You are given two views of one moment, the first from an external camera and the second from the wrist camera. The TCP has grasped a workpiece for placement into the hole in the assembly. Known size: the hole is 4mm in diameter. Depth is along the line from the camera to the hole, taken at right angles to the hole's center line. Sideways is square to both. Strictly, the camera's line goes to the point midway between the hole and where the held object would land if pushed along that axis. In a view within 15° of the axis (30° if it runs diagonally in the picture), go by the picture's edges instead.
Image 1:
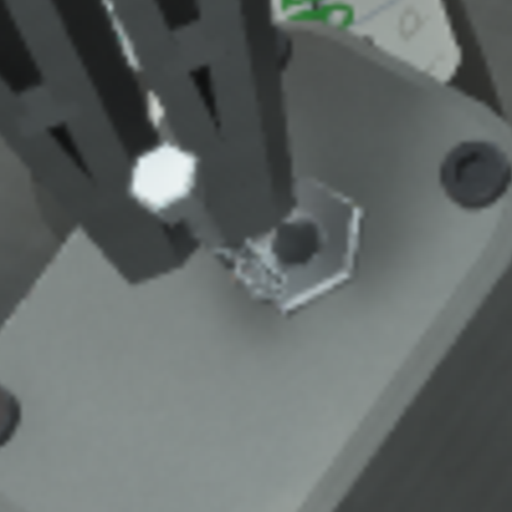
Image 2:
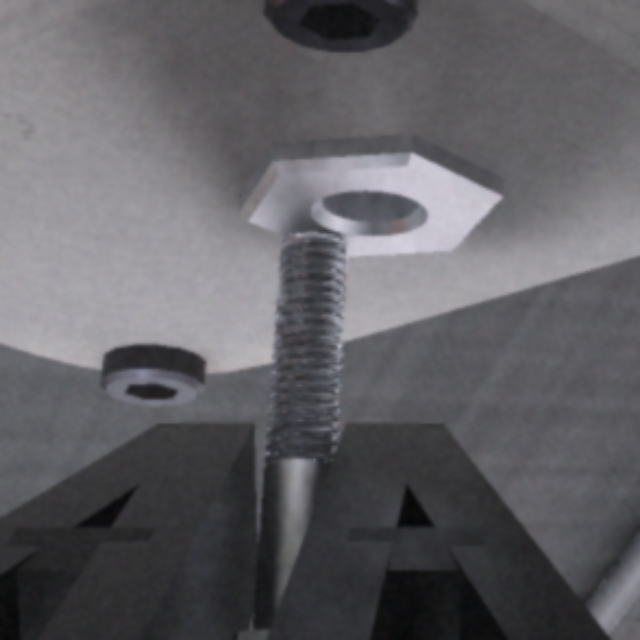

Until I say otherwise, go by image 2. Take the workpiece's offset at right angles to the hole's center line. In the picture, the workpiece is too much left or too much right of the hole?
Too much left

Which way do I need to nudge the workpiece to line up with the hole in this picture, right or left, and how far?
Right, 2 mm

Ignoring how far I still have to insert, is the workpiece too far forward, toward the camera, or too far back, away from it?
It's too far back.
